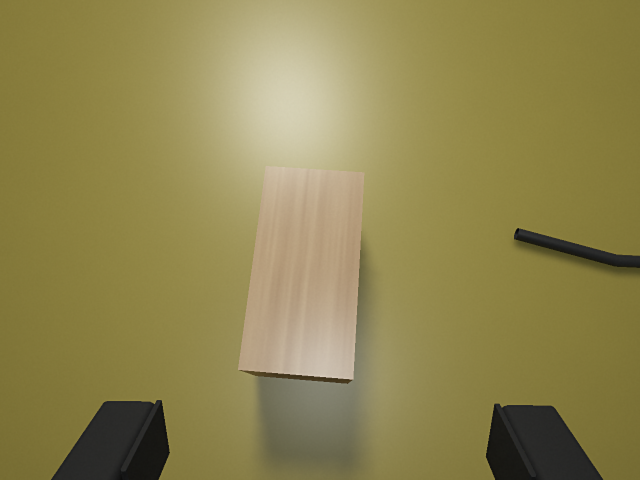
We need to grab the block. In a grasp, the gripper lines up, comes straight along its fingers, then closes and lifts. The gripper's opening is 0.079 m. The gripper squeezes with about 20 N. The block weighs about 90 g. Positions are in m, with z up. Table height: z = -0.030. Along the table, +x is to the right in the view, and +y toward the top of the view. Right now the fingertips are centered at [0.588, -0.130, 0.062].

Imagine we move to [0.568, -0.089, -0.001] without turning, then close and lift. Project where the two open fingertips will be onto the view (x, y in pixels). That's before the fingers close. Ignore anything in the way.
[181, 309] and [375, 311]

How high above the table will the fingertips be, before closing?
0.029 m

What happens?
It's held firmly, and lifts cleanly.

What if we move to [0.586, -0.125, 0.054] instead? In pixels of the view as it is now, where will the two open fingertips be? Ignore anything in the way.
[172, 405] and [469, 408]

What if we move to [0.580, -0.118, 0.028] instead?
[181, 380] and [423, 382]

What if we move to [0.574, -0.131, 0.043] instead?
[139, 427] and [417, 430]

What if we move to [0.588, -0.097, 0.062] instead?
[180, 295] and [473, 297]

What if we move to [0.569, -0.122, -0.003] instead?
[177, 394] and [381, 396]

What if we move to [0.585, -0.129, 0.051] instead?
[168, 420] and [464, 424]
